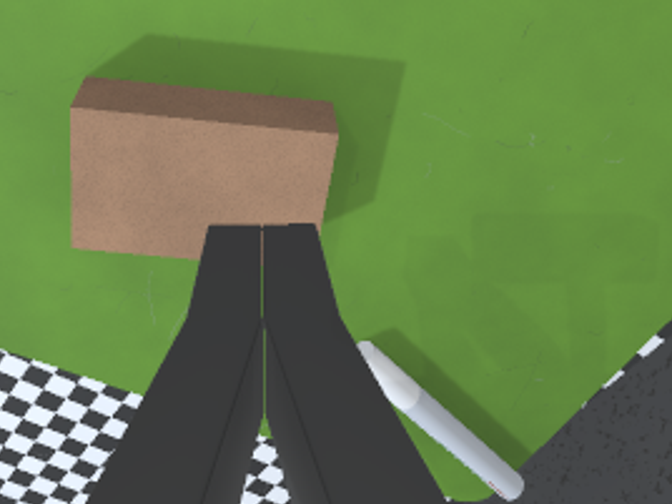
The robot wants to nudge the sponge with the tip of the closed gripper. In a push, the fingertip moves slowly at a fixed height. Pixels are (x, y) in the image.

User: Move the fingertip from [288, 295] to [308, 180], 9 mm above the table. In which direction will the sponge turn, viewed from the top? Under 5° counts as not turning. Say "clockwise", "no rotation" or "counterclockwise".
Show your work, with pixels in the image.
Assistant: In the image, it goes mostly up.
The center of mass is at [201, 175]. Projected to the push's height, it's at [202, 168].
The push's line passes right of the center of mass.
Pushing up, right of the center of mass, turns it counterclockwise.
Answer: counterclockwise
